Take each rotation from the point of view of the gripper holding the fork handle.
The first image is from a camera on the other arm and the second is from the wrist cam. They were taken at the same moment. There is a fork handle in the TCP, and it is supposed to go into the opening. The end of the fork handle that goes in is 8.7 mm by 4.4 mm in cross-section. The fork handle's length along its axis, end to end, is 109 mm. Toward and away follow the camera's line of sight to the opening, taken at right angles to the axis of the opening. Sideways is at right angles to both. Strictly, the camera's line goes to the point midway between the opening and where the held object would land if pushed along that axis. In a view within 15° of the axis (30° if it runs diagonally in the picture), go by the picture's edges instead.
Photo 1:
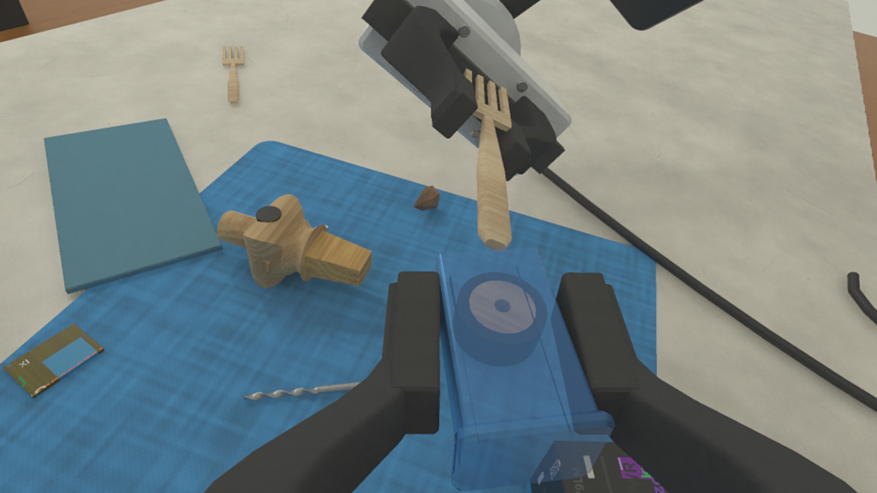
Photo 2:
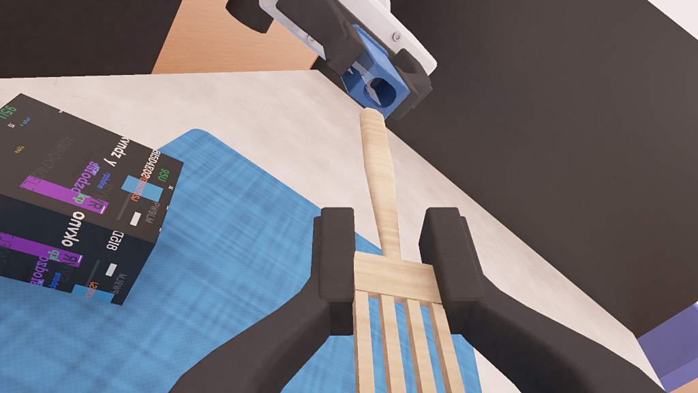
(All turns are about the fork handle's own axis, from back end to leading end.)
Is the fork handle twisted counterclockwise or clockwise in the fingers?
clockwise
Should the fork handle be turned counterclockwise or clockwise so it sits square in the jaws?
counterclockwise
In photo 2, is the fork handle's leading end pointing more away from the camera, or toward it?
away
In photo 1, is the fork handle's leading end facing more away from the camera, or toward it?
toward
